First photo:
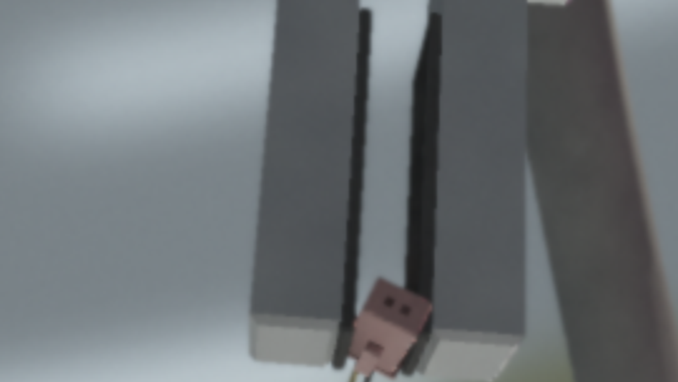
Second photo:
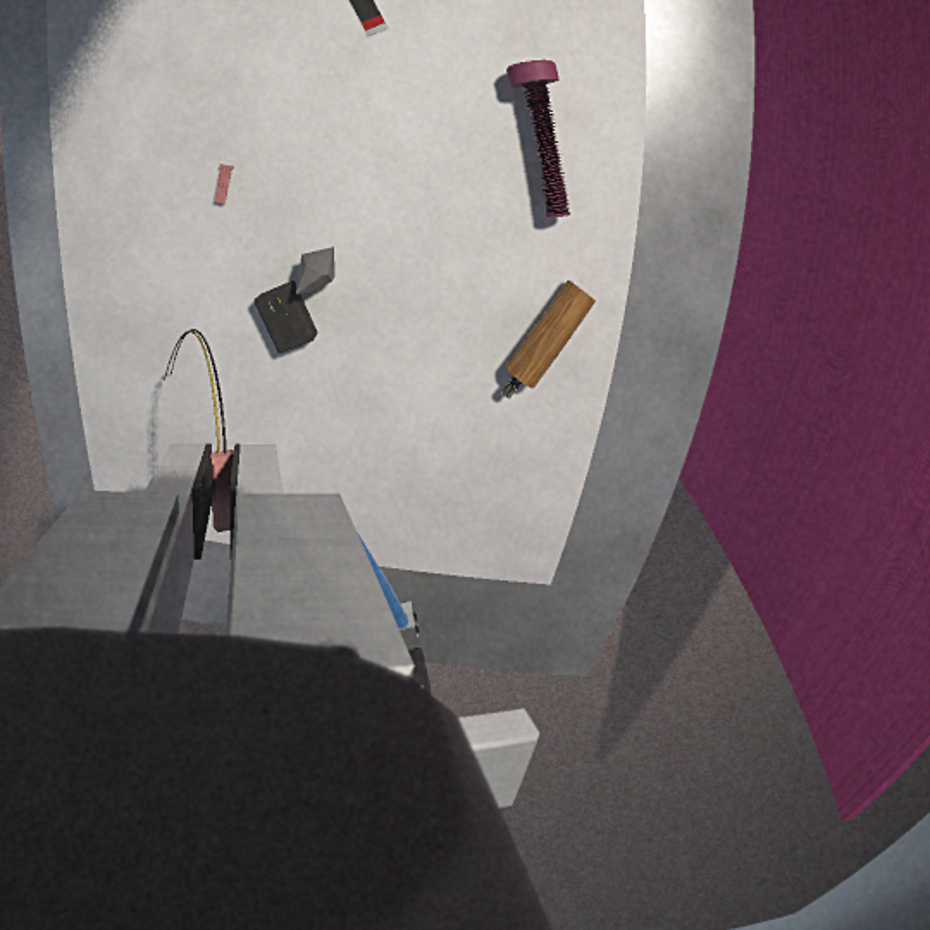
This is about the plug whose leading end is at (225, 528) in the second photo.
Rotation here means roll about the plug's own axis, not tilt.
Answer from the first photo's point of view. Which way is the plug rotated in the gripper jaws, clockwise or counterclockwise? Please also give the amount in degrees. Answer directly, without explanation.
23° clockwise
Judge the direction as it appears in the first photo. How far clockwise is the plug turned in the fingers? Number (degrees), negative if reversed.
23
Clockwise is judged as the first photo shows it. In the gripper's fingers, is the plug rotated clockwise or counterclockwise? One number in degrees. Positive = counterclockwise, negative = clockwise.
-23
